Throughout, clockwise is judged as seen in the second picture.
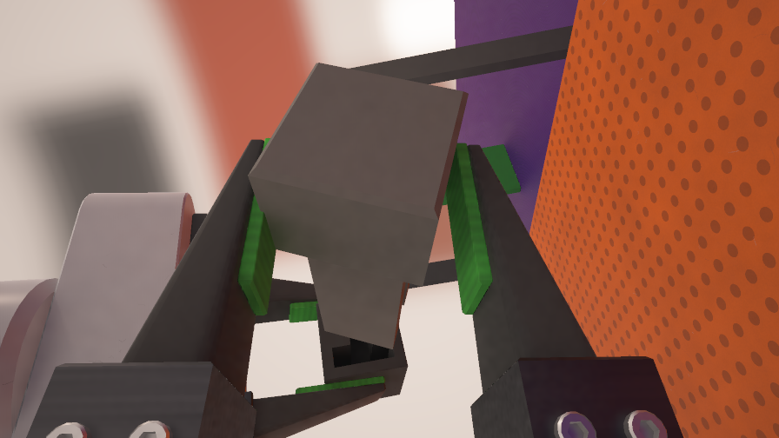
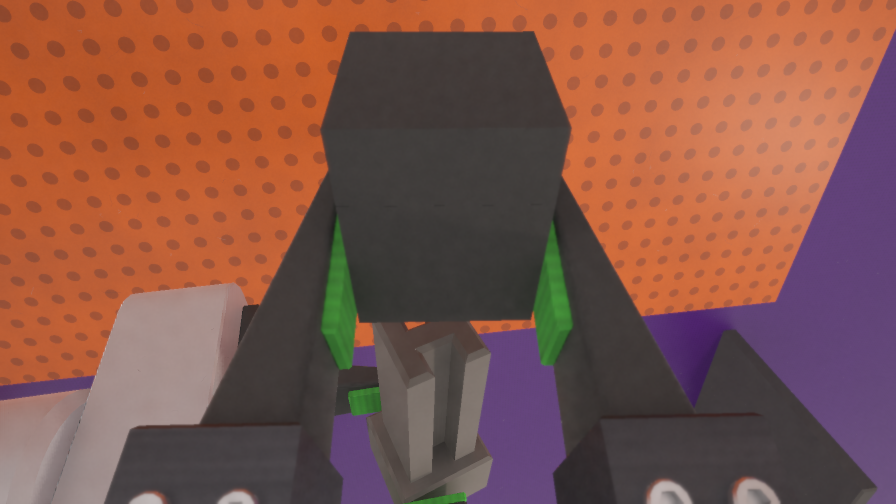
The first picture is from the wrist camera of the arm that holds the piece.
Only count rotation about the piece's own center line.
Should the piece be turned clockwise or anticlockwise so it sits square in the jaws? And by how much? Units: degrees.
16° clockwise
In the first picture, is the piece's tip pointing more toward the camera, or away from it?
Away
